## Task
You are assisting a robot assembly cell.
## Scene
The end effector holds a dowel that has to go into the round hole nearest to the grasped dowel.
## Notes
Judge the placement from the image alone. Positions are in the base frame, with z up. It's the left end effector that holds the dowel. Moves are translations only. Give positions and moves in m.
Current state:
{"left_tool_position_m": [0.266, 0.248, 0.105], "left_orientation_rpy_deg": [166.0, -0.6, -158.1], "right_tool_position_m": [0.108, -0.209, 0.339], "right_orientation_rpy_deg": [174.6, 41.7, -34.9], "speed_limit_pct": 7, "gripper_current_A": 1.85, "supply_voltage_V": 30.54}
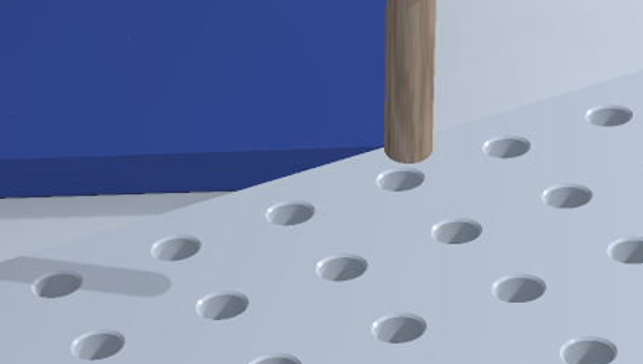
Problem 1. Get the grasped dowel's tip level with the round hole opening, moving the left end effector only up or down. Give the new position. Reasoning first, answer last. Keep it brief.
Now at [0.266, 0.248, 0.105]
Move by [0.000, 0.000, -0.038]
x: 0.266 + 0.000 = 0.266
y: 0.248 + 0.000 = 0.248
z: 0.105 - 0.038 = 0.067
Answer: [0.266, 0.248, 0.067]
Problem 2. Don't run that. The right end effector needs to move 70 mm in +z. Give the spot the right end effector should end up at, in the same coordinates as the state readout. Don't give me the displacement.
[0.108, -0.209, 0.409]
